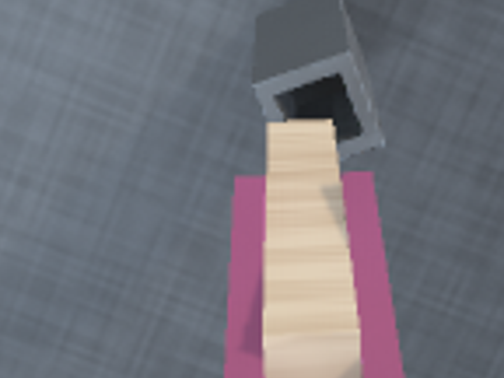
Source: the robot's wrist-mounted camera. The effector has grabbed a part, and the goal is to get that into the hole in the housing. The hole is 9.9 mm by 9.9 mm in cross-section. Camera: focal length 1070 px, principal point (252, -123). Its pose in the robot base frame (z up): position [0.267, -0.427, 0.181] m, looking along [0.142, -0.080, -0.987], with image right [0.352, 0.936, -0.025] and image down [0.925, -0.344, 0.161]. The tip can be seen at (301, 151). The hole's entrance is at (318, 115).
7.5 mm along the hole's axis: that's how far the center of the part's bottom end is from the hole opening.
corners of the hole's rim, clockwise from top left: (274, 96), (339, 73), (363, 135), (298, 157)
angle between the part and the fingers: 9°
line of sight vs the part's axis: 24°
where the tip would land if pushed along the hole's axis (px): (300, 129)
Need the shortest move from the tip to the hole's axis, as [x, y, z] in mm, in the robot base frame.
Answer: [-1.1, 3.2, 0.0]
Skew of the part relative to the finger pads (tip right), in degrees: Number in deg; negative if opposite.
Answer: 0
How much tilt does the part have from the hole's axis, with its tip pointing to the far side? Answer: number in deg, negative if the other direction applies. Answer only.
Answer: 0
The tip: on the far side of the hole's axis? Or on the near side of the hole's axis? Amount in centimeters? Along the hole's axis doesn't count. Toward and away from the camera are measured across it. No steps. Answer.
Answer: far side, 0.2 cm
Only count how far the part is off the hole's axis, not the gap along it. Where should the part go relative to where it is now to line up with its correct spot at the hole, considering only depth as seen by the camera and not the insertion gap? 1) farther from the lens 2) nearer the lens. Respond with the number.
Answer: 2
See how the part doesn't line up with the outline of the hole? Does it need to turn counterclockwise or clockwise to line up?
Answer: counterclockwise
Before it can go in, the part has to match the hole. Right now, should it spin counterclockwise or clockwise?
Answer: counterclockwise
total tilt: 0°
